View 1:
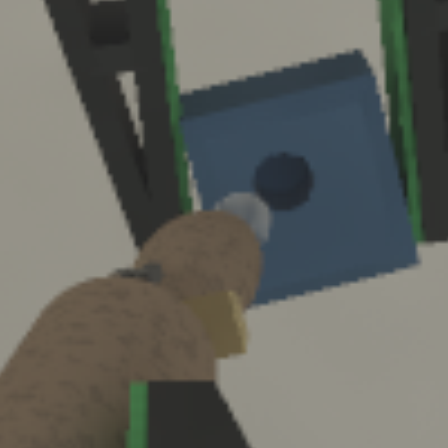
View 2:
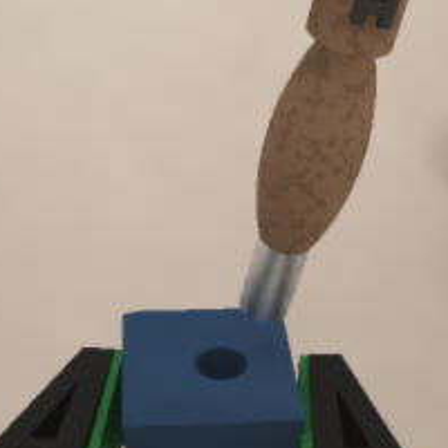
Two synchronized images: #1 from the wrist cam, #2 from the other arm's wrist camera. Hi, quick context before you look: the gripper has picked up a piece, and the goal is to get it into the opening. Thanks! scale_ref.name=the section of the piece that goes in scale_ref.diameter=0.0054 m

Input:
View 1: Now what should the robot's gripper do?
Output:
Tilt the piece's tail end 13° right, pivoting on its tip. Move the piece 4.1 mm right and 1.9 mm up in the image. Then slide it straight in.
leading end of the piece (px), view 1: (242, 219)
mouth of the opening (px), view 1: (283, 182)
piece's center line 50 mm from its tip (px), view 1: (108, 383)
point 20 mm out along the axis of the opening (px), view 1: (298, 235)
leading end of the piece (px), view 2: (263, 306)
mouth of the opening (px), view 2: (221, 362)
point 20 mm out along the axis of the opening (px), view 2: (222, 209)
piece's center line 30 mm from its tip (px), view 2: (340, 63)
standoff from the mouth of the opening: 6.9 mm
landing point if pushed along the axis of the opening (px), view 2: (261, 355)
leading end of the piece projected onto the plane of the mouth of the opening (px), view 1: (239, 202)
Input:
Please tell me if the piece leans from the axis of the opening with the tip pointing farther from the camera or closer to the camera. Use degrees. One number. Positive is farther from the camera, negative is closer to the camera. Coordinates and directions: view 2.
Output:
2
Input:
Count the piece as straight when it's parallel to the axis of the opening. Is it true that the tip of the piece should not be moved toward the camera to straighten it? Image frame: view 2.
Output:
No
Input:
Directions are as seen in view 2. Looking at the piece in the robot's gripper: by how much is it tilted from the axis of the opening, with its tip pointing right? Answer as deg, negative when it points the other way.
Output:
-13
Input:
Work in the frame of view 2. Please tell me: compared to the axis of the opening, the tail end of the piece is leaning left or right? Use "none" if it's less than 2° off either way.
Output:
right
